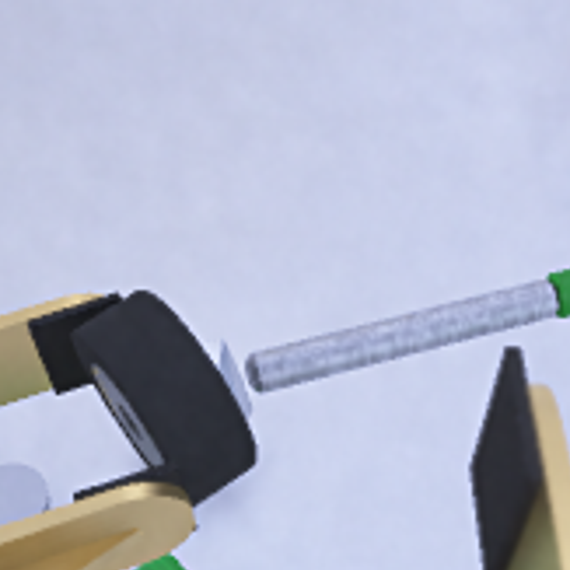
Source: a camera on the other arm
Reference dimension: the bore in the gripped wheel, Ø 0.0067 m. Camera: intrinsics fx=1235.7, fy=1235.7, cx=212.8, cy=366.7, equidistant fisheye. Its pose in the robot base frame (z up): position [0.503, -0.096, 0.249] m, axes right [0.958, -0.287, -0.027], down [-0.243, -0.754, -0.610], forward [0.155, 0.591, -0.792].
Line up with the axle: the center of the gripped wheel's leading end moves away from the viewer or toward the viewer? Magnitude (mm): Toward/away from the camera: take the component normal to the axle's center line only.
Unclear from this view: probably between 4.0 mm toward and 8.0 mm away. A closer look or another angle would help.
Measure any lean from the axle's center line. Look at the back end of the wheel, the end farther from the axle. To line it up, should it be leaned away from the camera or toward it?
Away
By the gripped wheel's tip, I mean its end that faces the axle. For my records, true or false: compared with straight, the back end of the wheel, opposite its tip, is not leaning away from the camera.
True
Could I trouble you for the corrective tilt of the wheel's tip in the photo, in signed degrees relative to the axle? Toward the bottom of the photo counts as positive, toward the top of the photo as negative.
+19°
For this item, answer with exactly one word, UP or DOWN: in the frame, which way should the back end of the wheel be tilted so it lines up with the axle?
UP
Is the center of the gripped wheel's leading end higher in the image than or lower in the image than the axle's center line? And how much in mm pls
higher, 1.7 mm
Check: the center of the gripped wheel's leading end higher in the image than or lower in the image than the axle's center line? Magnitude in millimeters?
higher, 1.7 mm
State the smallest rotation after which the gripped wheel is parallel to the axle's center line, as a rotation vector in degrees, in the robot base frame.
[0, 9, -17]
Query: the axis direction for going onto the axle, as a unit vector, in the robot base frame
[1.00, 0.00, 0.00]
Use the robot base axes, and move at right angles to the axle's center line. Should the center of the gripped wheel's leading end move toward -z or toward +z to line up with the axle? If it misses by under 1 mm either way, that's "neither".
-z
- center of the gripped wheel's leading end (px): (198, 376)
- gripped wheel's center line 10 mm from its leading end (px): (143, 412)
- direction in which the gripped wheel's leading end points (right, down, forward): [0.82, -0.54, 0.20]
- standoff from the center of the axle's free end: 7.6 mm
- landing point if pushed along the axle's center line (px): (247, 363)
